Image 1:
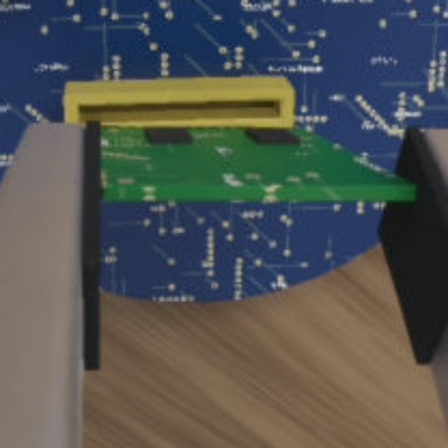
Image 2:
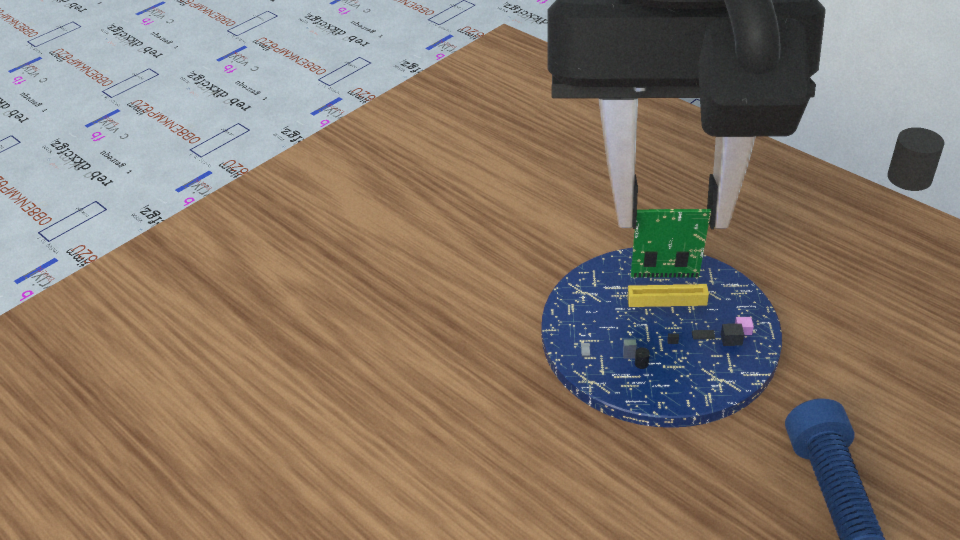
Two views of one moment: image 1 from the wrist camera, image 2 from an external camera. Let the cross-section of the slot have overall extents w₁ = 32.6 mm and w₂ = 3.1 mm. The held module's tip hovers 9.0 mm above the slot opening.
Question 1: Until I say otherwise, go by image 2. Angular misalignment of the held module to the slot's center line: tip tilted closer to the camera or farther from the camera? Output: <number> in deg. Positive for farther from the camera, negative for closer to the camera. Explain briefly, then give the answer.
Tip at (664, 276)
30 mm back along its center line: (669, 237)
If it were straight, that would be at (669, 227)
The difference has a component of 9.5 px closer to the camera
At about 1.47 px/mm, that's 9.5 / 1.47 = 6.5 mm
Its rear end leans asin(6.5 / 30) = 13° that way, so its tip points farther from the camera
Answer: +13

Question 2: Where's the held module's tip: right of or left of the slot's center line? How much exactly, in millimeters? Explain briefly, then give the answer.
Tip at (664, 276), slot at (668, 290)
Gap along the axis ≈ 9.0 mm
Pushed straight in, it lands at (663, 290)
Its miss has a component of 5.0 px left
Scale that way ≈ 2.17 px/mm
Offset = 5.0 / 2.17 = 2.3 mm
Answer: left, 2.3 mm

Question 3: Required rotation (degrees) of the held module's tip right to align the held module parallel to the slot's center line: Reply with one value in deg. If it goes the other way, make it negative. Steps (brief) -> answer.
Tip at (664, 276)
30 mm back along its center line: (669, 237)
If it were straight, that would be at (669, 227)
The difference has a component of 1.2 px right
At about 2.3 px/mm, that's 1.2 / 2.3 = 0.5 mm
Its rear end leans asin(0.5 / 30) = 1° that way, so its tip points left
Answer: +1

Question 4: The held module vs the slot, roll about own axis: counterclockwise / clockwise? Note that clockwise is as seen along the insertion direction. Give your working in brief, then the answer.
Across its tip, its midline runs from (630, 276) to (698, 276)
Matched to the slot, that would run from (630, 277) to (698, 275)
So it's rolled about 2° clockwise
Answer: clockwise
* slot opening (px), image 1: (180, 112)
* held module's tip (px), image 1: (200, 131)
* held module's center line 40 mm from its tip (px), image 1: (247, 176)
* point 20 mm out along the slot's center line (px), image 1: (192, 157)
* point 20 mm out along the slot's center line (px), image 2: (671, 258)
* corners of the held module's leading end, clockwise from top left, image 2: (630, 274), (698, 274), (698, 277), (630, 277)
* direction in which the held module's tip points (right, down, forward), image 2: [0.07, 0.57, 0.82]
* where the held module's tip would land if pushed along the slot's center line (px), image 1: (194, 112)

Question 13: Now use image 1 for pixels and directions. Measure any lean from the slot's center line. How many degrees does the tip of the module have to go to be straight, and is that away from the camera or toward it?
12°, toward the camera

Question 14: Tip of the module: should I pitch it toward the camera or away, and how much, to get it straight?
Toward, 12°
